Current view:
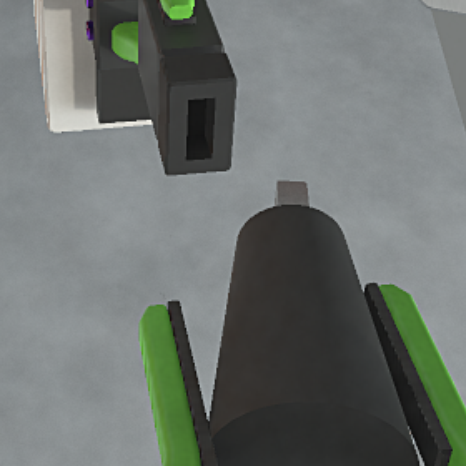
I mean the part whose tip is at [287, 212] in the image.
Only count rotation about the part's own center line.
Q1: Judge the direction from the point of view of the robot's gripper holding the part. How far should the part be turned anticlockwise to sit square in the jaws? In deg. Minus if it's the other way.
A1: 0
